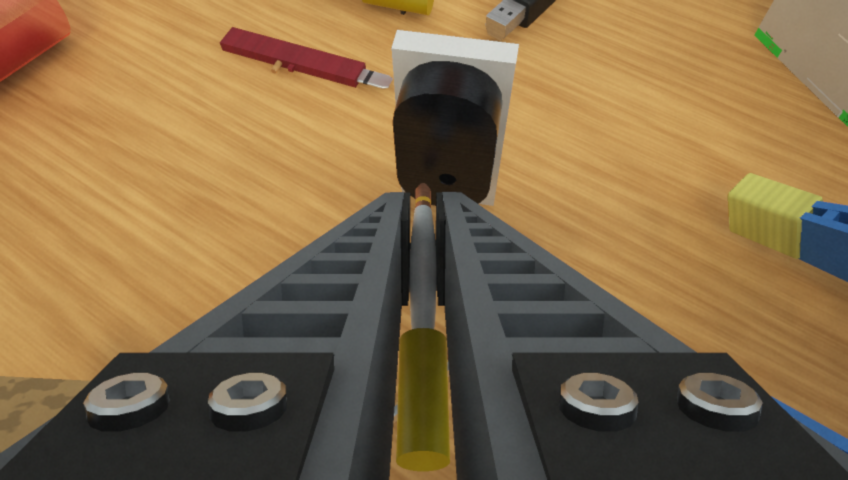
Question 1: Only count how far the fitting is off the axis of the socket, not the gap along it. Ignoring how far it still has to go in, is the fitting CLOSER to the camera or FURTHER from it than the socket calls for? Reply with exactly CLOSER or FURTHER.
FURTHER

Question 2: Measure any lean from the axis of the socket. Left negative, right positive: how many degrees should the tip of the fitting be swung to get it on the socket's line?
9°

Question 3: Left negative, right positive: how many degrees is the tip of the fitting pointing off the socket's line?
-9°

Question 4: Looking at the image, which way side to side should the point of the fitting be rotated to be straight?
Right

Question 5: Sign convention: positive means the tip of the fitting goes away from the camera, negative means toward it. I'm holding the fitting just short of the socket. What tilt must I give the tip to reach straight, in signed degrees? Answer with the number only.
-11

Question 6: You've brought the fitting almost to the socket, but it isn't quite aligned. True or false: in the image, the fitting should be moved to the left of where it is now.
False

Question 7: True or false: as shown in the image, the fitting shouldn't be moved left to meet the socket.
True

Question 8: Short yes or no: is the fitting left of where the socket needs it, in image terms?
Yes
